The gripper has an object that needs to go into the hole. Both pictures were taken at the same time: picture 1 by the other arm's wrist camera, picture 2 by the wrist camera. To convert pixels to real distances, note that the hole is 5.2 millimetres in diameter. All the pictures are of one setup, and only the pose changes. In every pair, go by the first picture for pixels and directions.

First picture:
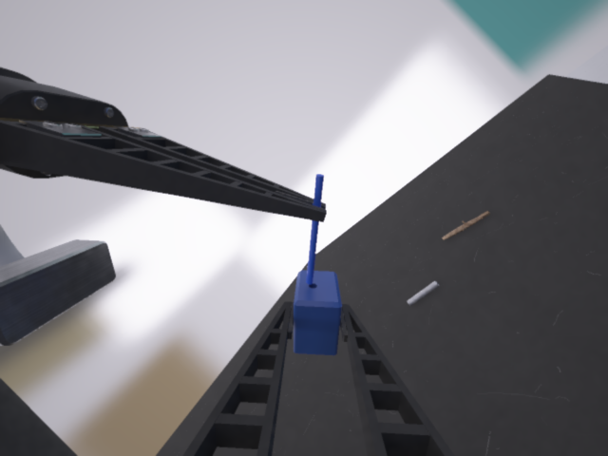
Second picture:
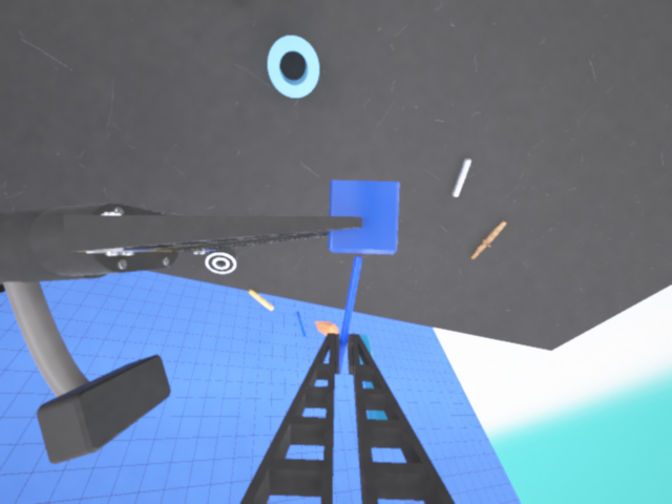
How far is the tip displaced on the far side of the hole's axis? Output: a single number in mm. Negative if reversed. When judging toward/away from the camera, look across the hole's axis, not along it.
0.1
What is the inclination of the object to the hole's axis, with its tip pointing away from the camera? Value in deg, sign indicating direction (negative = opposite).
8

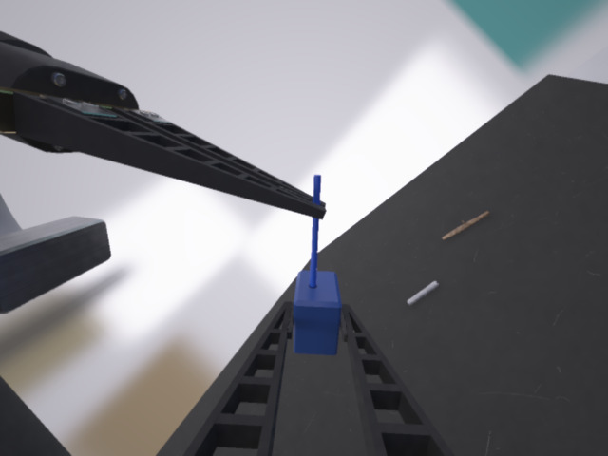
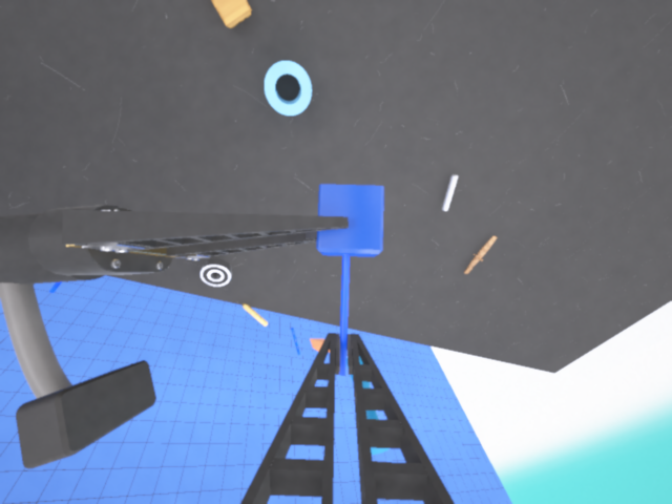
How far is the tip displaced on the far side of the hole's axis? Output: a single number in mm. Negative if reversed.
0.0
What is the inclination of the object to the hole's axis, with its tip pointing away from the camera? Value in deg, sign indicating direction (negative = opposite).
0

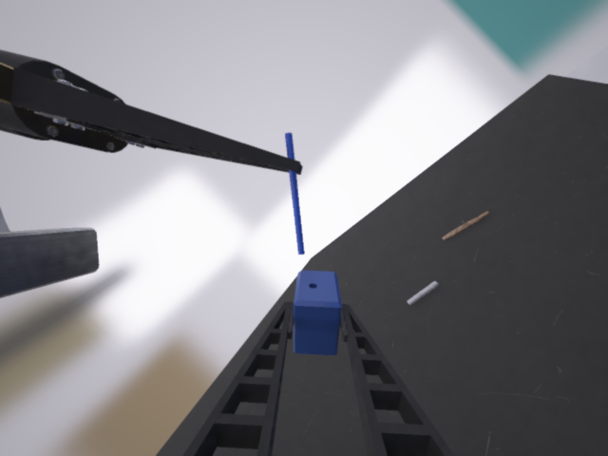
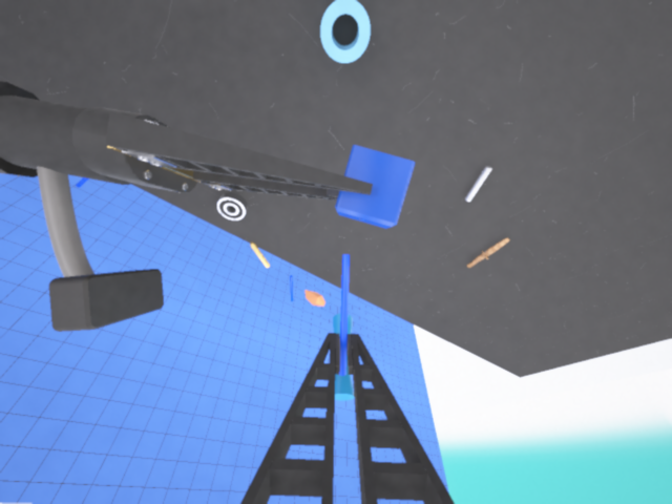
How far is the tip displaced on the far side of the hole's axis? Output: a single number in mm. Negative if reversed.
-2.8
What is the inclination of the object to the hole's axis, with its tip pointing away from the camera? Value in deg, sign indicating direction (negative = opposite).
-15

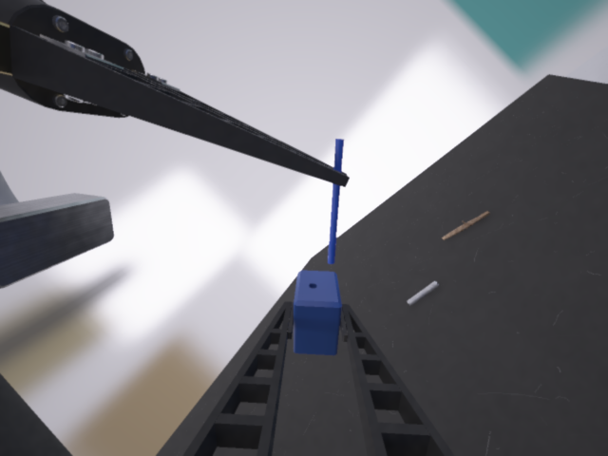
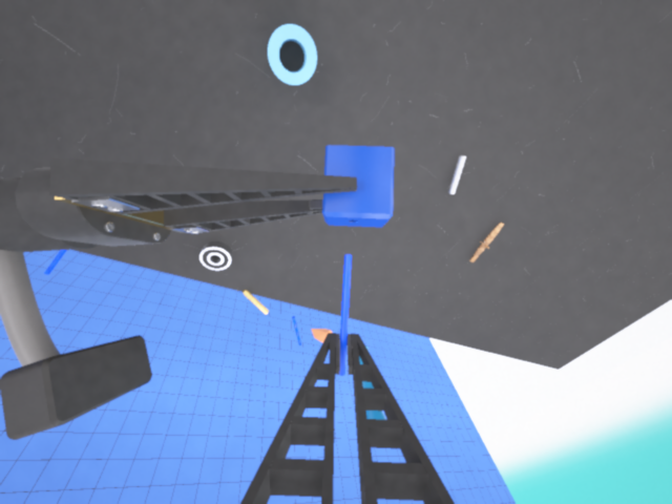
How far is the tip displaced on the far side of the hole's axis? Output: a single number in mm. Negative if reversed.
-1.5
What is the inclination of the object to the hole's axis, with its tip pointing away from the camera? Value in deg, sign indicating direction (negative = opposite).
1

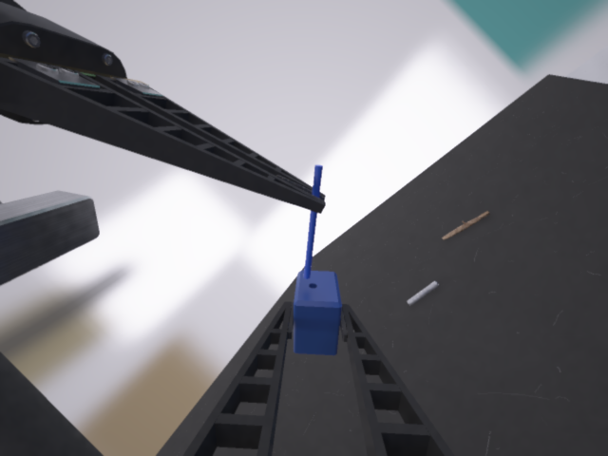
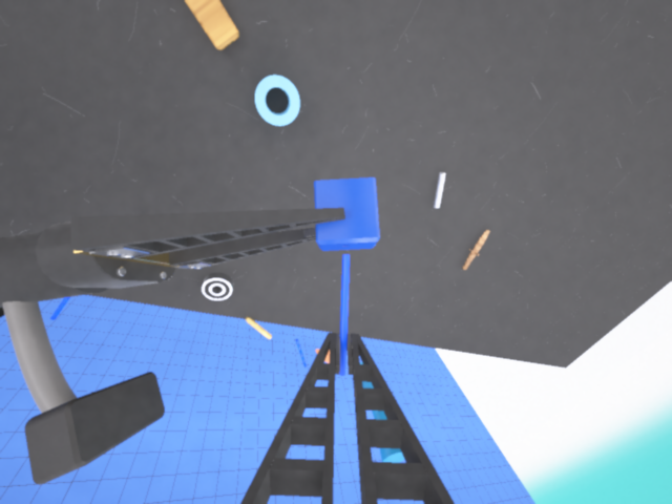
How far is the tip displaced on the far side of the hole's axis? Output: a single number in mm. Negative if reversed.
0.2
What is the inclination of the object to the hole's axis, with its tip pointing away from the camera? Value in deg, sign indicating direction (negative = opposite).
5
